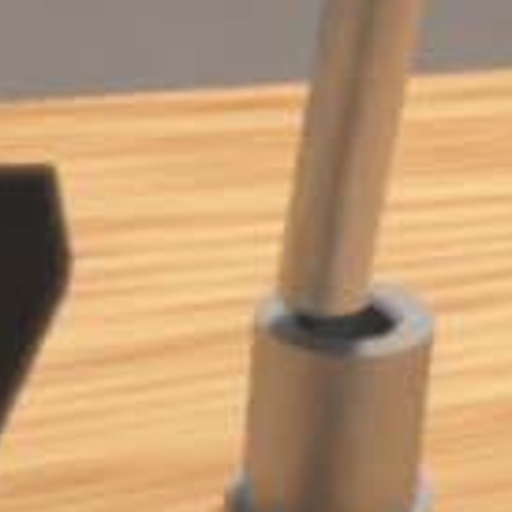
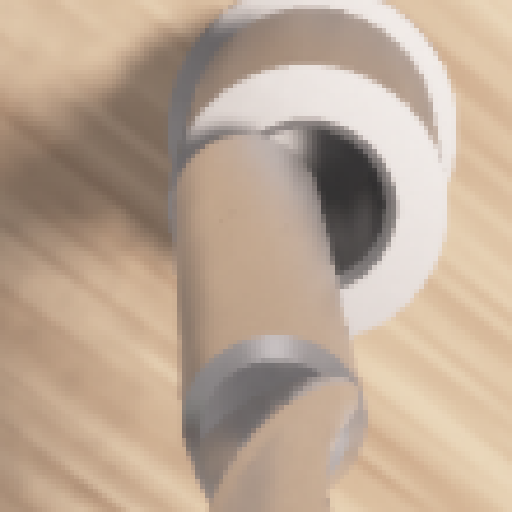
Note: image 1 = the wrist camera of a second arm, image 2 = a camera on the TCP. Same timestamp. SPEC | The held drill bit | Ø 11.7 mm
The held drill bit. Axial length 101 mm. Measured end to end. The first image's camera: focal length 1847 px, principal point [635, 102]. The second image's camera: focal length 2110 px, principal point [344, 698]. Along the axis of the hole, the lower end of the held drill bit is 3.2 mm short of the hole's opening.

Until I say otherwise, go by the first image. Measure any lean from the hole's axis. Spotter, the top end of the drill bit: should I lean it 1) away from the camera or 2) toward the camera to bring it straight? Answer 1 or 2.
2

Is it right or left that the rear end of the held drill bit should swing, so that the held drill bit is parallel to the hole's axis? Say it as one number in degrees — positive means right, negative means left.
-5

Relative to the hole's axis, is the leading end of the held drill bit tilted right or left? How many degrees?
5 degrees left

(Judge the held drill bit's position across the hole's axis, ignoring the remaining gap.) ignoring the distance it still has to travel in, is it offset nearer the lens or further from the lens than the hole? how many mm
nearer the lens, 3.8 mm

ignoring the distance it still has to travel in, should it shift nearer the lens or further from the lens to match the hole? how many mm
further from the lens, 3.8 mm
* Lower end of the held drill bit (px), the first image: [318, 303]
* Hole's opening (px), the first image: [345, 314]
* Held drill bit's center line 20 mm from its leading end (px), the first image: [345, 155]
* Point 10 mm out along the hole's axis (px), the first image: [351, 243]
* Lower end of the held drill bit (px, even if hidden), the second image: [245, 202]
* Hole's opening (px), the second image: [308, 208]
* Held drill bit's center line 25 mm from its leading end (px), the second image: [260, 313]
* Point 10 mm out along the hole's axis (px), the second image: [306, 242]
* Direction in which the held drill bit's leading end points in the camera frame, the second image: [-0.08, -0.51, 0.85]
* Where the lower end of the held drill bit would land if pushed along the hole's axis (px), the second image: [247, 191]
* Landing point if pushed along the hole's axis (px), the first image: [316, 326]
